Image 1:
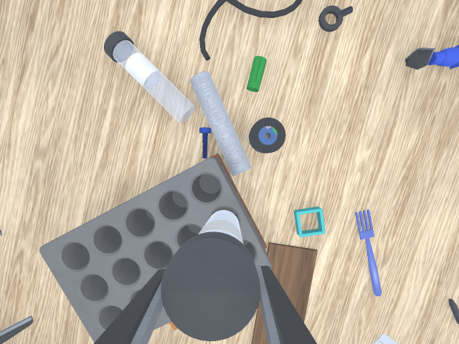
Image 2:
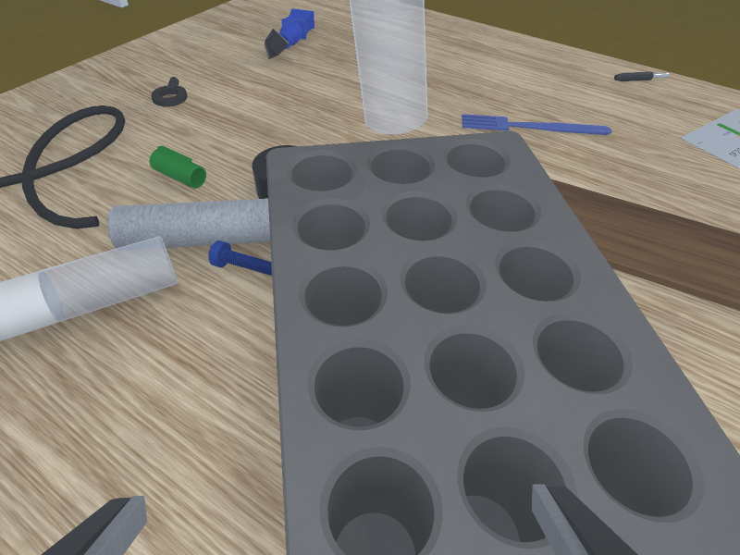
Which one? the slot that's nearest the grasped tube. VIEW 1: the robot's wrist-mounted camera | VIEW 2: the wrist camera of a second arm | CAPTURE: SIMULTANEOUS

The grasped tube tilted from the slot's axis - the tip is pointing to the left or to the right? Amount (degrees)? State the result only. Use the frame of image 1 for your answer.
Right, 1°
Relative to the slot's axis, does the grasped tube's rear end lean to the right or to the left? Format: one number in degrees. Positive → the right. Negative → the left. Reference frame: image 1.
-1
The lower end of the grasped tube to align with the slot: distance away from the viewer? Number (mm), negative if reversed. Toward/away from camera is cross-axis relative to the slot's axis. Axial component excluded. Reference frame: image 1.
+3.6
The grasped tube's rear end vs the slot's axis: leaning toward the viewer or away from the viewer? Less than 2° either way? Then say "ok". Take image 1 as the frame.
Toward
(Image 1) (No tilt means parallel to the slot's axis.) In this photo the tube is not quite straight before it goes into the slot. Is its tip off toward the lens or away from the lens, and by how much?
Away from the lens, 8°
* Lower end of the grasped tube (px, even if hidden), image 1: [223, 225]
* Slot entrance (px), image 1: [224, 222]
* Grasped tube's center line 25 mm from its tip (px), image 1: [222, 231]
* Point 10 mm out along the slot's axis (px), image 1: [223, 225]
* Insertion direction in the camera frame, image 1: [0.01, -0.08, 1.00]
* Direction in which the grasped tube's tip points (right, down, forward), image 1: [0.01, 0.07, 1.00]
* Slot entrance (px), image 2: [400, 163]
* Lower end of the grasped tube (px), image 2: [396, 120]
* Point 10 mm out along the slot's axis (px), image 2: [402, 144]
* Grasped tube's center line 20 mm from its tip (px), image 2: [392, 75]
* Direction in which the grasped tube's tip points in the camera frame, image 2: [0.11, 0.69, 0.71]
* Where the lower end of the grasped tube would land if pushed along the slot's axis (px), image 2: [393, 161]
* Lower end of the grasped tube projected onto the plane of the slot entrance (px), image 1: [224, 218]
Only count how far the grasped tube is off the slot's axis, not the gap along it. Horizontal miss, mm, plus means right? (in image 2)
-3.5 mm
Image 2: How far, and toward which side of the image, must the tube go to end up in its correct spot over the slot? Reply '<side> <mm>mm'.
right 3.5mm
